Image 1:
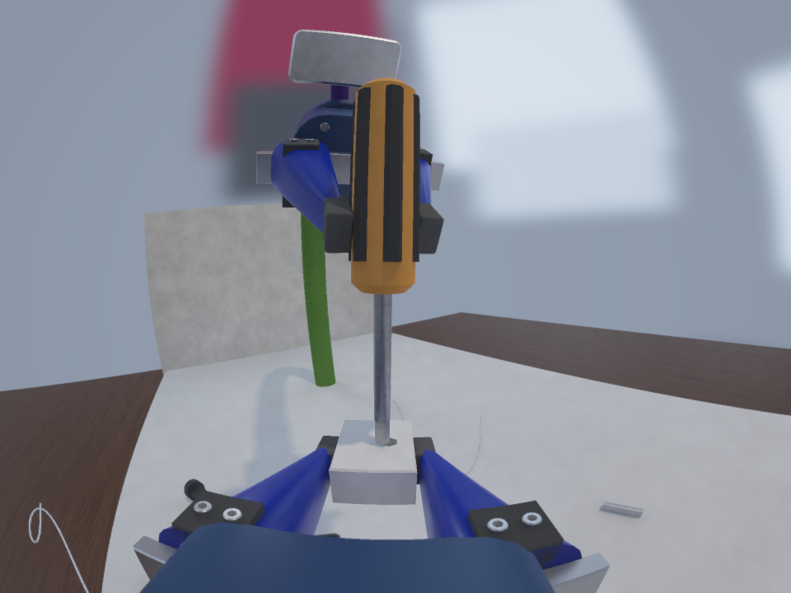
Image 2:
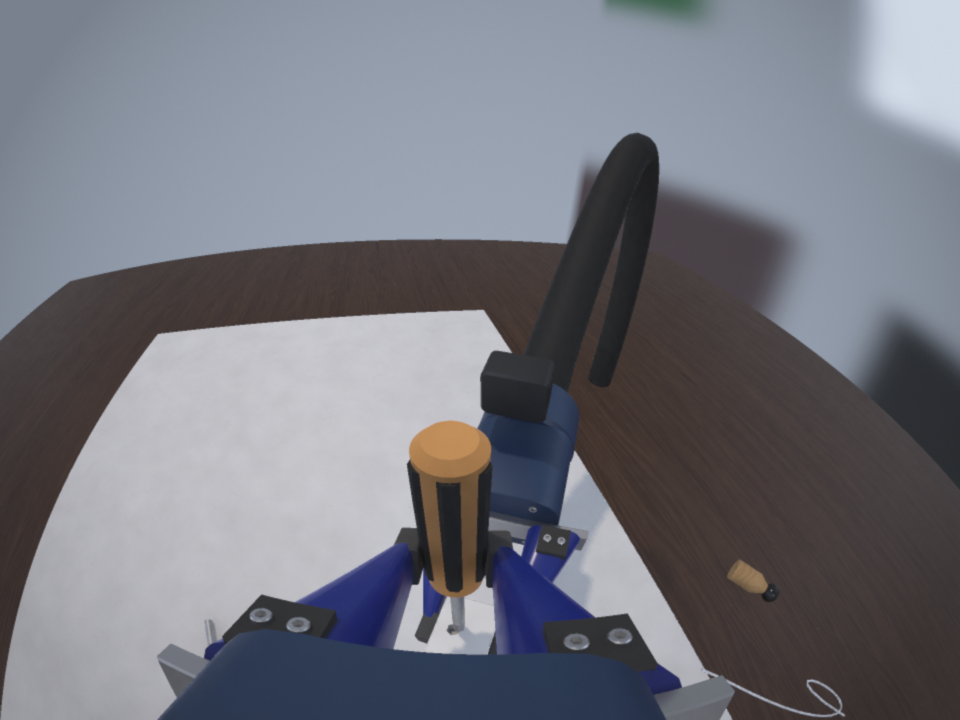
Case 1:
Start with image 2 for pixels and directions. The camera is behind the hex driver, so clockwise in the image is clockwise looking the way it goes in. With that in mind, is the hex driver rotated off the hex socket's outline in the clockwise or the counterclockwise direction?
It's rotated off in the counterclockwise direction.

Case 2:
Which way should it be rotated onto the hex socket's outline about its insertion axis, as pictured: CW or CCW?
CW

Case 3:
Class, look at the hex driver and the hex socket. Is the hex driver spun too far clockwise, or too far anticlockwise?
anticlockwise

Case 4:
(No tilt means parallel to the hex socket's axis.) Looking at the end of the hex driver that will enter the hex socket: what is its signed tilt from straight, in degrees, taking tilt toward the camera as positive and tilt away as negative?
3°

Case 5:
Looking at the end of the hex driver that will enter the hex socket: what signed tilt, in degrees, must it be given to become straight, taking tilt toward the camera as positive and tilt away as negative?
-3°

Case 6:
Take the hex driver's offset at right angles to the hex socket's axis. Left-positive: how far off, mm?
-3 mm

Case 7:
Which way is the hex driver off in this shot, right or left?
It's off to the right.

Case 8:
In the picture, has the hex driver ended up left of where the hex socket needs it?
No
